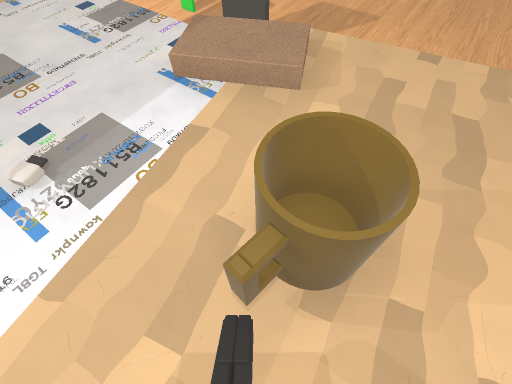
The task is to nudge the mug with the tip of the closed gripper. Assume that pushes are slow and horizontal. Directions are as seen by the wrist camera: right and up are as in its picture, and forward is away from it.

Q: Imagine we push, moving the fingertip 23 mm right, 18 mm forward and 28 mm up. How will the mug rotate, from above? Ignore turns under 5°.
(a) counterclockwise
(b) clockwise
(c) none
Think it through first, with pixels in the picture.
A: The push goes from (238, 328) to (283, 258).
In the picture, it goes mostly up.
The center of mass is at (310, 219).
The push's line passes through the center of mass.
Pushing up, through the center of mass, slides it with almost no turn.
Answer: c
